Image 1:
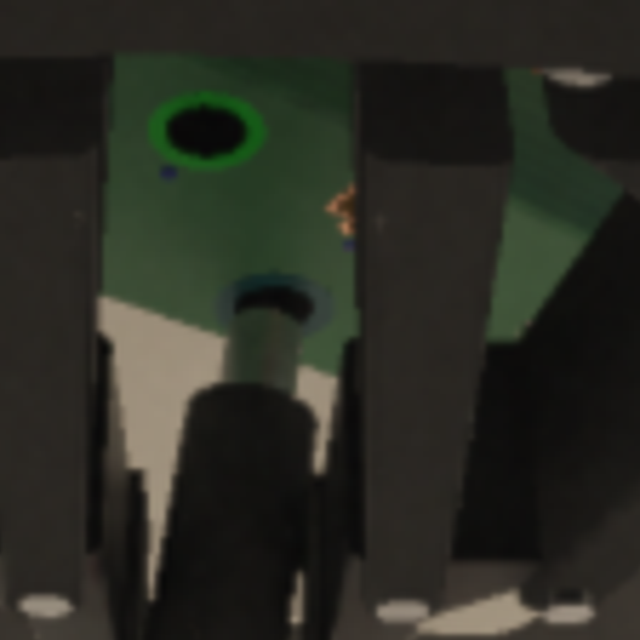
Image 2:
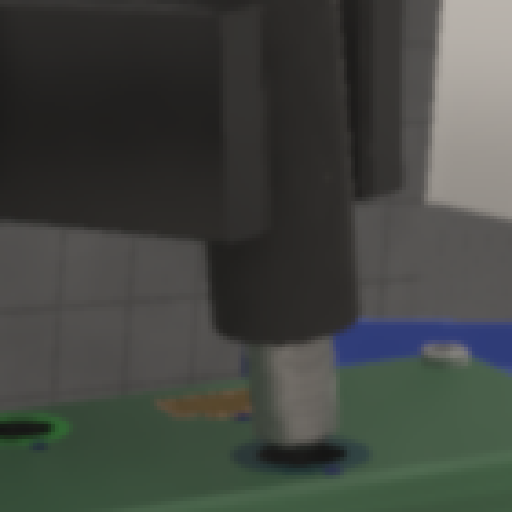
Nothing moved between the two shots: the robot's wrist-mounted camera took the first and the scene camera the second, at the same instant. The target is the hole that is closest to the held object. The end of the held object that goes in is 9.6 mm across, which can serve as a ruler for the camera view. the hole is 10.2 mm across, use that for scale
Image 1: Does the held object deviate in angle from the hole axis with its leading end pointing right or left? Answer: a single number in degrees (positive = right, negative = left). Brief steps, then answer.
Leading end at [267, 321]
30 mm back along its center line: [232, 536]
If it were straight, that would be at [267, 537]
The difference has a component of 34.6 px left
At about 8.64 px/mm, that's 34.6 / 8.64 = 4.0 mm
Its rear end leans asin(4.0 / 30) = 8° that way, so its leading end points right
=> 8
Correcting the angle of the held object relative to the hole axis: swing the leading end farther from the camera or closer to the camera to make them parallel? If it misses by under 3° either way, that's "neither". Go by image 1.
neither
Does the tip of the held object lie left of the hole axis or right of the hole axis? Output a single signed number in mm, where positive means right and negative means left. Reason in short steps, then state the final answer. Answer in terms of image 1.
Leading end at [267, 321], hole at [274, 308]
Gap along the axis ≈ 2.0 mm
Pushed straight in, it lands at [267, 308]
Its miss has a component of 6.8 px left
Scale that way ≈ 7.94 px/mm
Offset = 6.8 / 7.94 = 0.9 mm
=> -0.9
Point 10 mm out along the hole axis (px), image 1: [274, 375]
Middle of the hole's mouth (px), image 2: [301, 454]
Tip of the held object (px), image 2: [296, 438]
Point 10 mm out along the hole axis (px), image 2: [300, 365]
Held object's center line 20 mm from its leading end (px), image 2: [282, 265]
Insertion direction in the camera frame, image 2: [0.02, 0.99, 0.15]
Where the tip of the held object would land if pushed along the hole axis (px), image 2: [297, 456]
